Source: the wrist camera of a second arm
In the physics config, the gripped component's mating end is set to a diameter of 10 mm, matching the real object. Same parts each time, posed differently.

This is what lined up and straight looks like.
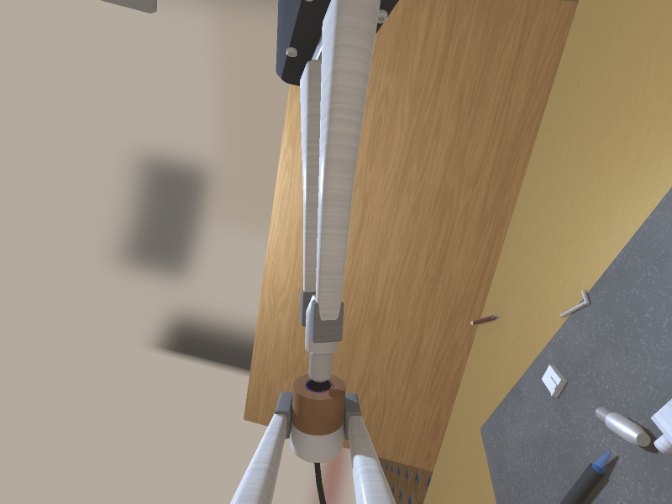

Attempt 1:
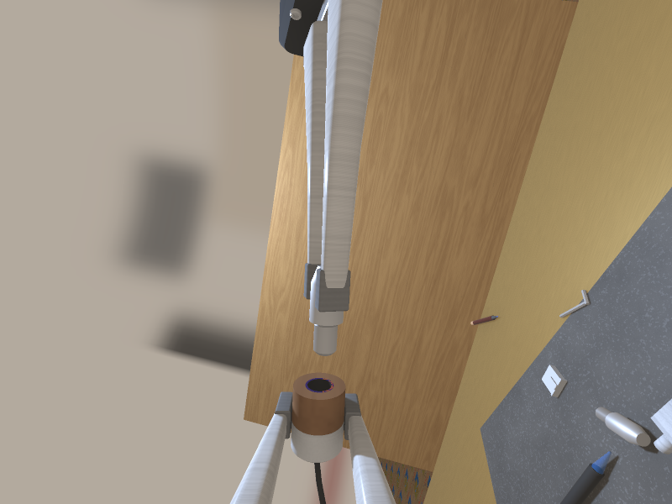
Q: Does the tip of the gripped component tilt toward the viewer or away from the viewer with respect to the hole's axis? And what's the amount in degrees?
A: away, 0.8°
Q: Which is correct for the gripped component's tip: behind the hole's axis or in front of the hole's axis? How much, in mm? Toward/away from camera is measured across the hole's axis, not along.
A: in front, 4.2 mm
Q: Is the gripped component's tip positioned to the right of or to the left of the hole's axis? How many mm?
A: right, 1.6 mm
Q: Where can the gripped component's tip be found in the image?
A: [324, 352]
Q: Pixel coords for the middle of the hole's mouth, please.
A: [319, 384]
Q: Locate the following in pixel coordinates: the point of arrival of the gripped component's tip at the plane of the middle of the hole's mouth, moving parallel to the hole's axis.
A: [322, 390]
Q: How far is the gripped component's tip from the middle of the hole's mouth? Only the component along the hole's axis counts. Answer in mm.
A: 16.5 mm

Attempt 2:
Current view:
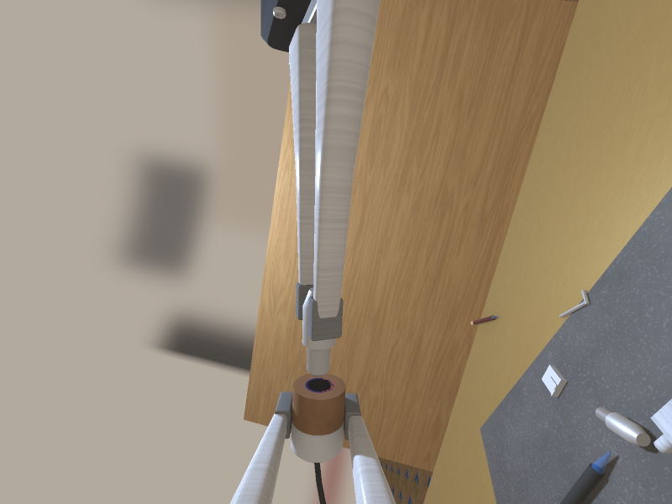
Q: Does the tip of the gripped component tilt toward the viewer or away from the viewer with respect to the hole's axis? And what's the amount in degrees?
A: away, 5.8°
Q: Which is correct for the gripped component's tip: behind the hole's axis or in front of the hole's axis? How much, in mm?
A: in front, 1.8 mm
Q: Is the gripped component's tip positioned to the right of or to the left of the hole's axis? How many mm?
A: left, 0.9 mm
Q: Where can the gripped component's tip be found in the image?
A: [318, 371]
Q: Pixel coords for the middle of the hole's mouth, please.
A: [319, 384]
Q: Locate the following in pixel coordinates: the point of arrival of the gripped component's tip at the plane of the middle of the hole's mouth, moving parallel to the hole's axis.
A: [317, 387]
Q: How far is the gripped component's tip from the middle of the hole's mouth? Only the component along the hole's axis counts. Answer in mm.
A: 6.8 mm

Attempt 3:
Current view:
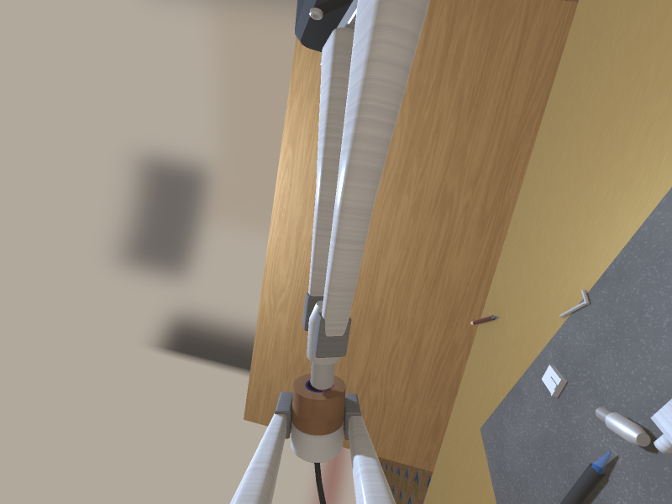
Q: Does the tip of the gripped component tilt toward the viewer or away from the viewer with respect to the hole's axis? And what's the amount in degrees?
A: away, 7.2°
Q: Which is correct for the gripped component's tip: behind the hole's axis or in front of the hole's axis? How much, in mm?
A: in front, 3.0 mm
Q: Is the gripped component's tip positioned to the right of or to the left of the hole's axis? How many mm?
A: right, 1.0 mm
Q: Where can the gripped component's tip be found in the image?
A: [321, 385]
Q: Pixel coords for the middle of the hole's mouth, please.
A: [319, 384]
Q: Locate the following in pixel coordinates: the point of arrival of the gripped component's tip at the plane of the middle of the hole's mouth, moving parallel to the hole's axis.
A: [321, 388]
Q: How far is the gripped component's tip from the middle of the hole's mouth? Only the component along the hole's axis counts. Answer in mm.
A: 1.5 mm

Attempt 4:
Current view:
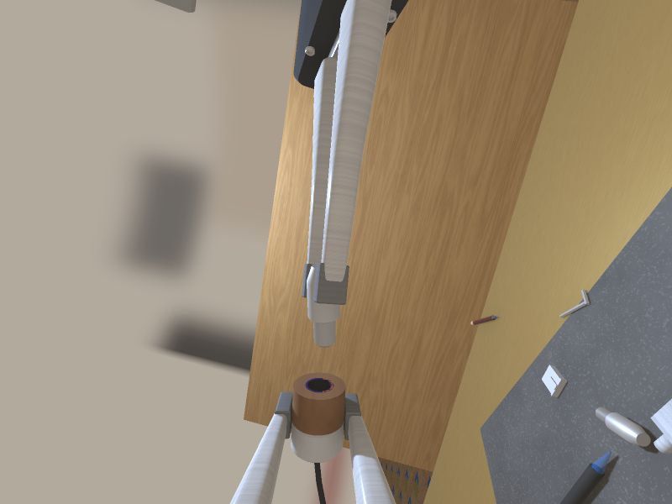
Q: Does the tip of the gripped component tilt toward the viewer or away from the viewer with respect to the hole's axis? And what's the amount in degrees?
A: away, 10.8°
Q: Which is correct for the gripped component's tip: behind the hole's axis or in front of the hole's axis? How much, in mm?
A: behind, 4.8 mm
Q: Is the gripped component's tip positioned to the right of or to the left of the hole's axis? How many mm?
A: right, 1.7 mm
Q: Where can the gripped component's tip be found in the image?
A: [325, 343]
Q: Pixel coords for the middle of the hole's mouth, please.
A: [319, 384]
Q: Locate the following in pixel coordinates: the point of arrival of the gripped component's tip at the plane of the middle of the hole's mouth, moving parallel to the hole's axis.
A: [323, 379]
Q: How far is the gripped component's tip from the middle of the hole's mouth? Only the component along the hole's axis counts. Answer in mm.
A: 17.1 mm

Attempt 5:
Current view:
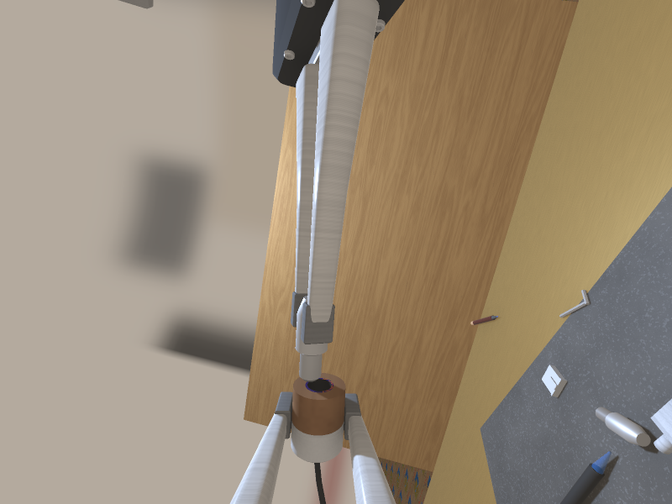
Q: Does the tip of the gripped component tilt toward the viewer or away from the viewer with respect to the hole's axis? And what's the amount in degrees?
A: away, 2.6°
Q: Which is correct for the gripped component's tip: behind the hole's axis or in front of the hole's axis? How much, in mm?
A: behind, 3.3 mm
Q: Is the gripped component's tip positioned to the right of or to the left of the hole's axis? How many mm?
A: left, 4.5 mm
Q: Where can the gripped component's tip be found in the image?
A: [309, 377]
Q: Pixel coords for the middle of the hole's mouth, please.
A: [319, 384]
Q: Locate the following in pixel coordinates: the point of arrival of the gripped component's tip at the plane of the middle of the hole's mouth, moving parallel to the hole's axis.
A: [309, 381]
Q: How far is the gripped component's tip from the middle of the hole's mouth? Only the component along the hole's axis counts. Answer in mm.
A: 1.6 mm

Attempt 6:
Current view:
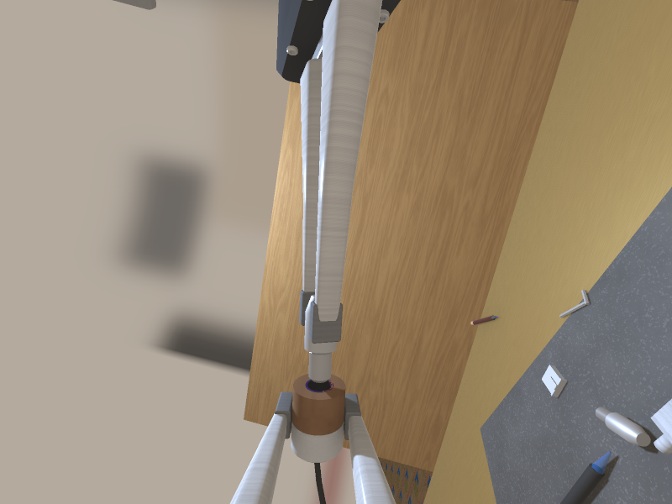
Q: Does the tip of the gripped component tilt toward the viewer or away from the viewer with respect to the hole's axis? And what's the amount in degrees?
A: toward, 3.3°
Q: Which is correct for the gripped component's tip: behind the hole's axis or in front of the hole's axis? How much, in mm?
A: 0.0 mm
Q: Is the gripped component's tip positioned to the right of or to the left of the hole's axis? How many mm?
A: 0.0 mm
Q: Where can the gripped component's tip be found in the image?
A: [319, 379]
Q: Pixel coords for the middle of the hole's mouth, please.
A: [319, 384]
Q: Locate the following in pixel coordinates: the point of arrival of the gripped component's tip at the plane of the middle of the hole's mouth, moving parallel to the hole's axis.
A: [319, 384]
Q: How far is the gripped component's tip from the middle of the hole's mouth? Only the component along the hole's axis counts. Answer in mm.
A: 2.6 mm

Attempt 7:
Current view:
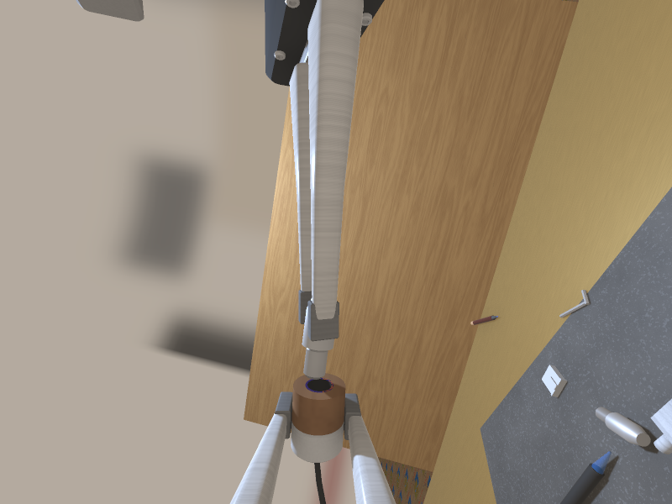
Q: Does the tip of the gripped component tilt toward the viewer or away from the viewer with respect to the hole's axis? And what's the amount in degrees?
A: toward, 4.5°
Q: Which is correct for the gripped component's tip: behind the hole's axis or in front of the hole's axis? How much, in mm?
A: behind, 3.4 mm
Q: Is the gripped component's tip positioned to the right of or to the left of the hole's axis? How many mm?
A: left, 2.7 mm
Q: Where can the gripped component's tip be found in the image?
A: [313, 376]
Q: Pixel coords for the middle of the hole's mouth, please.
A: [319, 384]
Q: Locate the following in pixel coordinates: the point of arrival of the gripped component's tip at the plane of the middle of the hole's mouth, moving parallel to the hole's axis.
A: [313, 381]
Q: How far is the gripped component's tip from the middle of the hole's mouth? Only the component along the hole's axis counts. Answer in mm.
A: 2.2 mm
